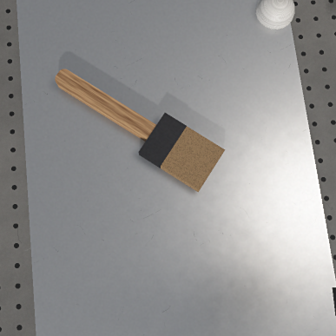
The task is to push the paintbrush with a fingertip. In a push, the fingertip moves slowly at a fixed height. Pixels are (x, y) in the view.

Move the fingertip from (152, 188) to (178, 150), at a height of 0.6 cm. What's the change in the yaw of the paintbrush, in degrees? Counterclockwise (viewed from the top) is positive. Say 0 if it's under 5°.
15
